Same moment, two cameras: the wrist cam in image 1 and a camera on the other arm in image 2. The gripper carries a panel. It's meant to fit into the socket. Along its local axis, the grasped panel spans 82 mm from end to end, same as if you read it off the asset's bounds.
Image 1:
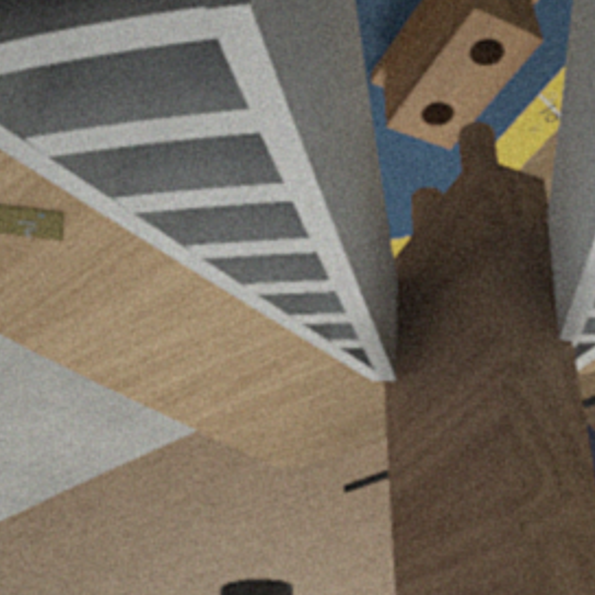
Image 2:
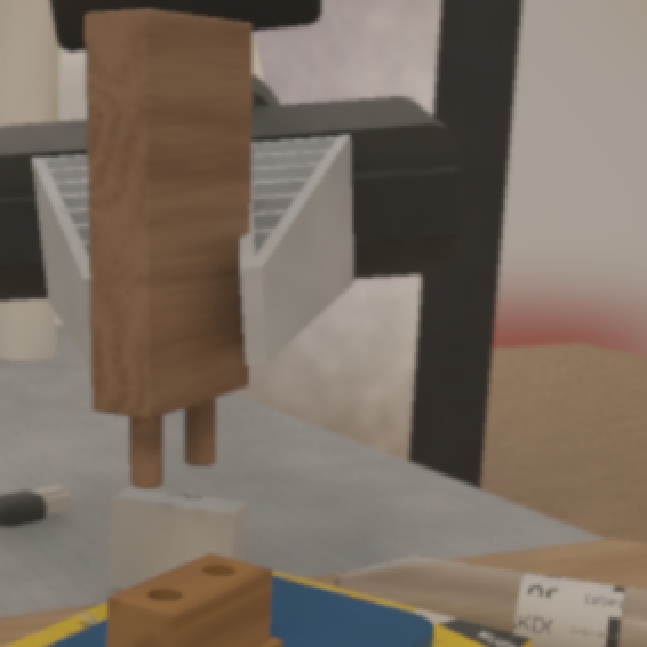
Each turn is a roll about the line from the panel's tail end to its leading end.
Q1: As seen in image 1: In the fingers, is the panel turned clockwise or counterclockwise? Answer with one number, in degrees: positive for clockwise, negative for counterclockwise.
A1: 30
